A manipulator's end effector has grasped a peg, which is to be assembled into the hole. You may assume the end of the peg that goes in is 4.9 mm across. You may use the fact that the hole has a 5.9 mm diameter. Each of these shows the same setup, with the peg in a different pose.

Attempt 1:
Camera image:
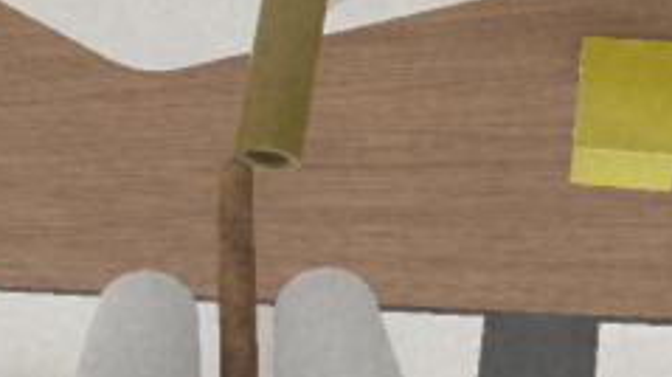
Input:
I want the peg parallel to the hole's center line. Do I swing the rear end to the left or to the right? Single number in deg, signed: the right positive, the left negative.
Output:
-10

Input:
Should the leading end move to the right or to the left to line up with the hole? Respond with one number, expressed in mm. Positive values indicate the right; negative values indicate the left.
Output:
4.2
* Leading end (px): (234, 165)
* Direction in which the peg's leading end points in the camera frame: [-0.01, -0.86, 0.50]

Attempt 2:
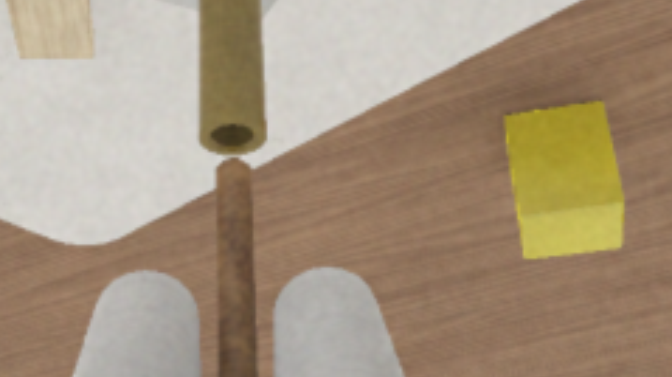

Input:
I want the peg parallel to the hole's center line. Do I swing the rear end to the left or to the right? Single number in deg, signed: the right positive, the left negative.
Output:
0

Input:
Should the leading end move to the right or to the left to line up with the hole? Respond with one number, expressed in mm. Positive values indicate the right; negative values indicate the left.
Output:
0.0
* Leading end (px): (233, 163)
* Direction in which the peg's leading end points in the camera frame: [-0.02, -0.87, 0.49]

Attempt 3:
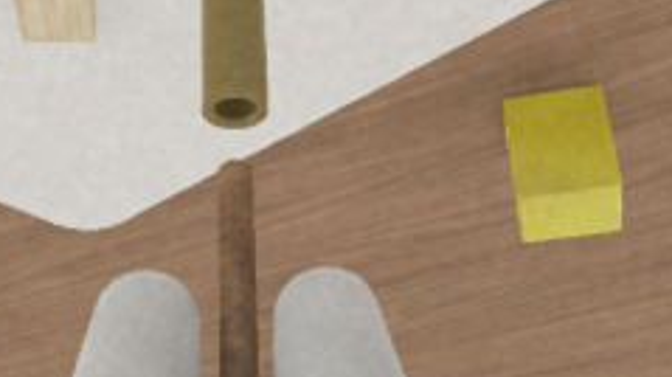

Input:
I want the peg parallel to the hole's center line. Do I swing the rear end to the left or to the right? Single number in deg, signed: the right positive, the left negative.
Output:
0

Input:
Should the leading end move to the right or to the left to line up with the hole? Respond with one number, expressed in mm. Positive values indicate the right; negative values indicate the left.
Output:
0.1
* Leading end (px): (235, 164)
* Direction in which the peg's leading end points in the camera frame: [-0.01, -0.87, 0.50]
